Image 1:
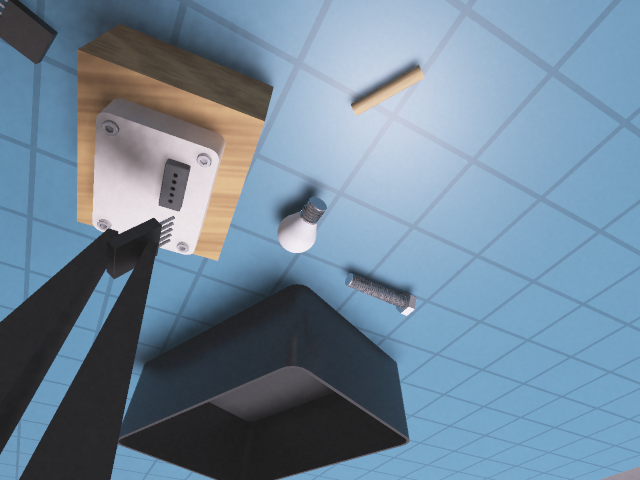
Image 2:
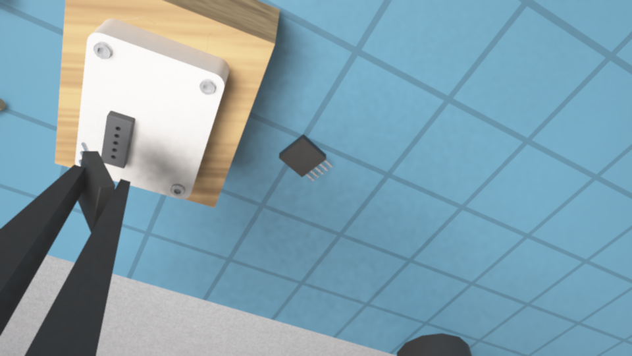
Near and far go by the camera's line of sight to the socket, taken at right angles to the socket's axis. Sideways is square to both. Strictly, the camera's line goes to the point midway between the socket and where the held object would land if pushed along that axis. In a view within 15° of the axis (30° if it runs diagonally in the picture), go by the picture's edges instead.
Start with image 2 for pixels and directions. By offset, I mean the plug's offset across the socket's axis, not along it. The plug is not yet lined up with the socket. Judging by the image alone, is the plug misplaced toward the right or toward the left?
Toward the left

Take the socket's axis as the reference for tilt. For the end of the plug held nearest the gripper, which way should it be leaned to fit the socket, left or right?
left

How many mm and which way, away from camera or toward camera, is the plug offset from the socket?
2 mm toward the camera.
